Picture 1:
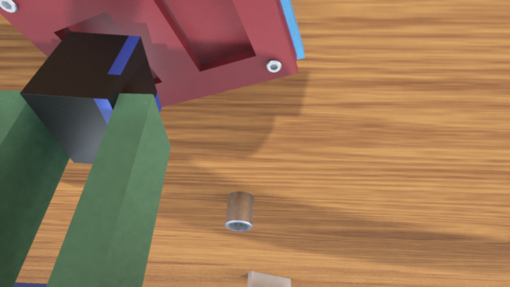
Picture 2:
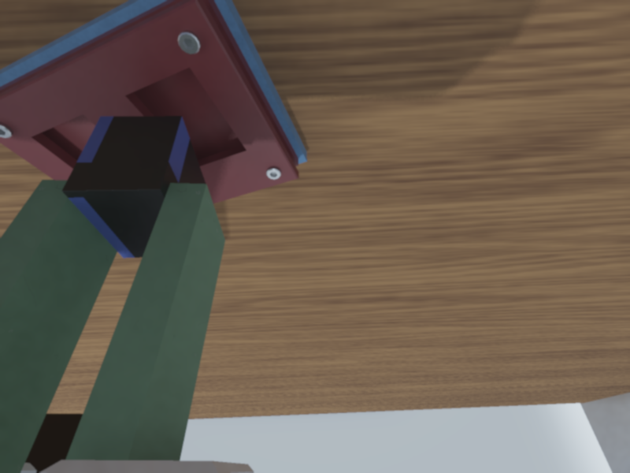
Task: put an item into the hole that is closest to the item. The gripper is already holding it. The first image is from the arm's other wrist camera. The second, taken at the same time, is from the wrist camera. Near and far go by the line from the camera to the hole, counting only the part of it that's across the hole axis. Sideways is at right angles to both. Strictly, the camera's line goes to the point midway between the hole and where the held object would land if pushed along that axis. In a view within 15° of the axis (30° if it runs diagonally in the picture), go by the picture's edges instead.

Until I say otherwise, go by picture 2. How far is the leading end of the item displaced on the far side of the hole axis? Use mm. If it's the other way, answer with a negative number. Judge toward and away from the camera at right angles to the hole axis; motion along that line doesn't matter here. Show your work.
Picture 2: leading end at [161, 157], hole at [191, 125]
Picture 1: leading end at [120, 73], hole at [111, 59]
Let g be the gap along the axis, d the offset away from picture 2's camera, and s the offset to the right in picture 2
s ≈ -3.9 mm
In picture 2 it looks 9.6 mm out along the axis: 0.63 g + 0.78 d + 0.03 s = 9.6
In picture 1 it looks 2.2 mm out along the axis: 0.71 g - 0.7 d + 0.08 s = 2.2
Solving: g = 8.8 mm, d = 5.3 mm
Answer: 5.3
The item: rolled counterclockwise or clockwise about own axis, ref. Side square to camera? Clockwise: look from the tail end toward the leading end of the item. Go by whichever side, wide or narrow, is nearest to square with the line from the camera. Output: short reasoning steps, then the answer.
Across its leading end, its midline runs from [125, 157] to [196, 157]
Square to the camera, that would run from [122, 143] to [196, 170]
So it's rolled about 30° counterclockwise
Answer: counterclockwise
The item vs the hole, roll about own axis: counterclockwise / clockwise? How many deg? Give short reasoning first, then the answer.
Across its leading end, its midline runs from [125, 157] to [196, 157]
Matched to the hole, that would run from [134, 167] to [190, 147]
So it's rolled about 22° clockwise
Answer: clockwise, 22°
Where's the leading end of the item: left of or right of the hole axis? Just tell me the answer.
left
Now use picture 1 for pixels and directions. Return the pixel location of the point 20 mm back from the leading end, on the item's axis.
[89, 133]
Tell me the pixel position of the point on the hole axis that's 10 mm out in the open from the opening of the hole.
[99, 83]
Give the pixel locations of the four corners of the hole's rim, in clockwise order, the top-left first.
[53, 32], [106, 11], [162, 82], [116, 95]
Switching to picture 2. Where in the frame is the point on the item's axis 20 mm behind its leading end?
[140, 226]
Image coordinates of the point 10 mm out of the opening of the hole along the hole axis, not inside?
[182, 152]
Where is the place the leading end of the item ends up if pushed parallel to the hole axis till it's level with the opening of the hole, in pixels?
[169, 134]
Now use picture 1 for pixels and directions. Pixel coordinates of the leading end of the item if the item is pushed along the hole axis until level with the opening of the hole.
[130, 52]
